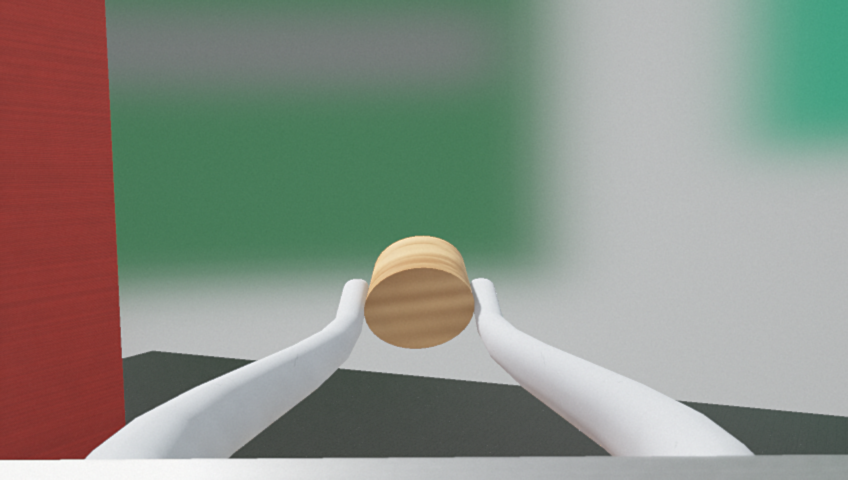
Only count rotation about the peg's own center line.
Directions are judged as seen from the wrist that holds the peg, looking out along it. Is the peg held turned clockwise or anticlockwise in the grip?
Anticlockwise
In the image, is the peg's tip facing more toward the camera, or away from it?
Away
